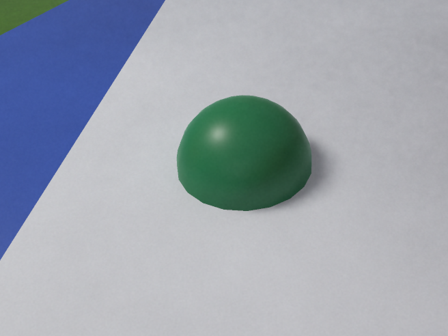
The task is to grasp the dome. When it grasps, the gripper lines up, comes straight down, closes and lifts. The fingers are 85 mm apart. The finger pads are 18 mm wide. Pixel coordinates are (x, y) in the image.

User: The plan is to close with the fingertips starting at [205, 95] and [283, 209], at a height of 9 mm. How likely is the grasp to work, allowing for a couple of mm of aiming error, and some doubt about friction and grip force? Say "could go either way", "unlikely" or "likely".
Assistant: could go either way
